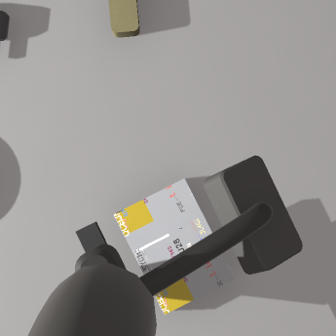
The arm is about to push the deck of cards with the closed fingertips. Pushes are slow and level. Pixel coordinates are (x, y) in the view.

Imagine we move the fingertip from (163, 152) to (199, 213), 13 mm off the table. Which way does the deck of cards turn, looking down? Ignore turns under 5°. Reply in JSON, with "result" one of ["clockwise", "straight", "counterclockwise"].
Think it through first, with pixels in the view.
In the view, it goes mostly down.
The center of mass is at (174, 245).
The push's line passes right of the center of mass.
Pushing down, right of the center of mass, turns it clockwise.
Answer: {"result": "clockwise"}
